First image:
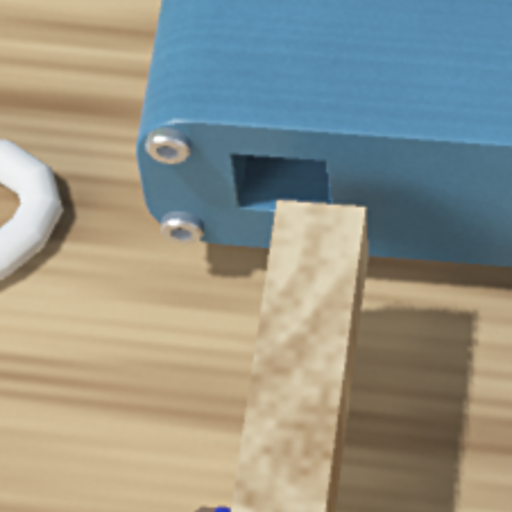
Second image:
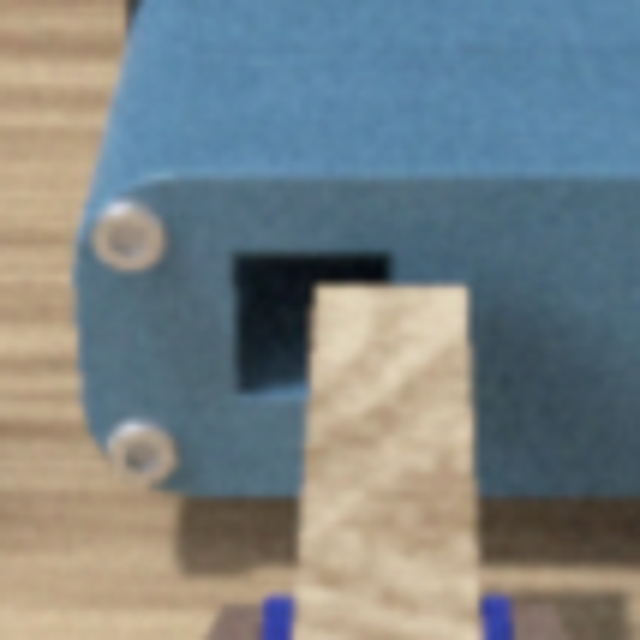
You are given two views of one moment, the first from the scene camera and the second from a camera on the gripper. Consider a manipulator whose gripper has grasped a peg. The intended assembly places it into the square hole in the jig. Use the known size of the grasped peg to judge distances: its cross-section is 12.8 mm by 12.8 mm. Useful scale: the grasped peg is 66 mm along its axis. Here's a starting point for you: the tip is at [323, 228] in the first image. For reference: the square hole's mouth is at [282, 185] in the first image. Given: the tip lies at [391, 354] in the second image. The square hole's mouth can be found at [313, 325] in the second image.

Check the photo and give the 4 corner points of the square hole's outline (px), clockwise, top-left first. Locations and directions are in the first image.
[231, 154], [326, 161], [331, 214], [238, 207]

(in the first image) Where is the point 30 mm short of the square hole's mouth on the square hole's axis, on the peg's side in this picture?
[256, 360]

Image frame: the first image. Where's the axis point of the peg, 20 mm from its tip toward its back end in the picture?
[306, 346]

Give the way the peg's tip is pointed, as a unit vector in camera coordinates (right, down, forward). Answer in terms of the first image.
[0.11, -0.89, 0.44]

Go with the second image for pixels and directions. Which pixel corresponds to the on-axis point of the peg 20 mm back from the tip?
[390, 464]

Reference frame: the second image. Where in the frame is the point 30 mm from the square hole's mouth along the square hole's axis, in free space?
[302, 489]

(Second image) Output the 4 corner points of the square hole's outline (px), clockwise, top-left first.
[233, 254], [390, 254], [390, 394], [238, 394]

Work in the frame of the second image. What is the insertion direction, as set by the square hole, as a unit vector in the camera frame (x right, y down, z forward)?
[0.00, -0.53, 0.85]

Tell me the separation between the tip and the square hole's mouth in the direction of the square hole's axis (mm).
8

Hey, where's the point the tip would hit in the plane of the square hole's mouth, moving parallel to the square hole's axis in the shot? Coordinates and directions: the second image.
[391, 316]

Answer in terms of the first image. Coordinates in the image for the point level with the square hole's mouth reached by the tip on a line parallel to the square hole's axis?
[329, 185]

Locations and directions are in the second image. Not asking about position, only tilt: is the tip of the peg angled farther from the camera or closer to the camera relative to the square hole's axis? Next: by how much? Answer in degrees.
0.0 degrees

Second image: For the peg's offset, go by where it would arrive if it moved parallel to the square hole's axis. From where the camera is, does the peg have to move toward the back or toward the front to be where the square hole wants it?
back

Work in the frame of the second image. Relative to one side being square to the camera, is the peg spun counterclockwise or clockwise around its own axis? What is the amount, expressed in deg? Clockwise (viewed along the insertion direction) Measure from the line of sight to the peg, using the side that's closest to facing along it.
0.7 degrees counterclockwise
